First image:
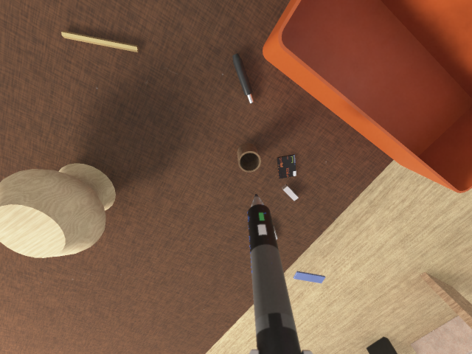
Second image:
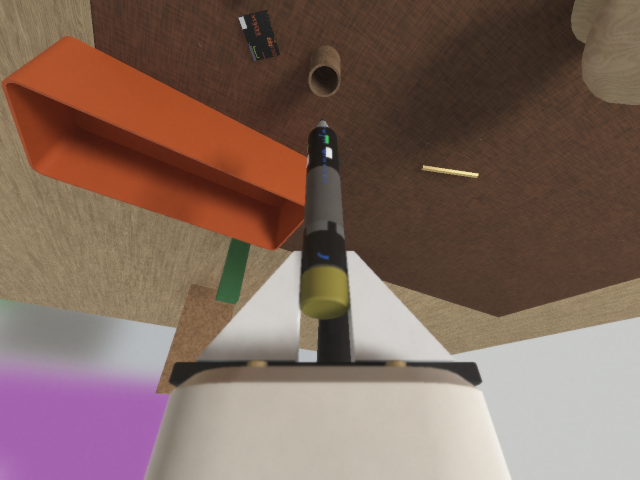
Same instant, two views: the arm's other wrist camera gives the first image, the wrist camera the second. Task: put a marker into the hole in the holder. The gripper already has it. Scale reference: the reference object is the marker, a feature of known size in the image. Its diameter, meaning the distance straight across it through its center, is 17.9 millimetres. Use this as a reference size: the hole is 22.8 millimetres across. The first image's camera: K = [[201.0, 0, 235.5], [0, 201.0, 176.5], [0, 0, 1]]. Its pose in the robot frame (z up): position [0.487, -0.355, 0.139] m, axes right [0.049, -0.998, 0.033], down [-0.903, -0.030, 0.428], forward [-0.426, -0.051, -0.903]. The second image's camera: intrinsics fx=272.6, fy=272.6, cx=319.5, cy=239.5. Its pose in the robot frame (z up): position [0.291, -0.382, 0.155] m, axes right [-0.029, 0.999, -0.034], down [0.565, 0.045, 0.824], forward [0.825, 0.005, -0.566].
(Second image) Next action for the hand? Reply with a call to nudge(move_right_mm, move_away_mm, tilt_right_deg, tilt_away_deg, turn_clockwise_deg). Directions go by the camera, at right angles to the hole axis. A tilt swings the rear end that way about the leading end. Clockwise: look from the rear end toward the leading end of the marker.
nudge(0.2, 6.0, -2, 5, 0)
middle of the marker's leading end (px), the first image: (256, 194)
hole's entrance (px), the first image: (249, 162)
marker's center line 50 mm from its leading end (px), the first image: (262, 237)
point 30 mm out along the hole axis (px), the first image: (252, 172)
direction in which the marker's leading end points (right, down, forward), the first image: [0.00, -0.50, 0.86]
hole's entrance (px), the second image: (324, 81)
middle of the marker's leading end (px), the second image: (322, 119)
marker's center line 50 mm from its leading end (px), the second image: (322, 163)
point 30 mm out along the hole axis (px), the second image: (323, 100)
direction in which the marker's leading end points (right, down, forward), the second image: [0.00, -0.77, 0.63]
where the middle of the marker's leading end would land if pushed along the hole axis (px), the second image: (324, 73)
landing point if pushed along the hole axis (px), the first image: (249, 166)
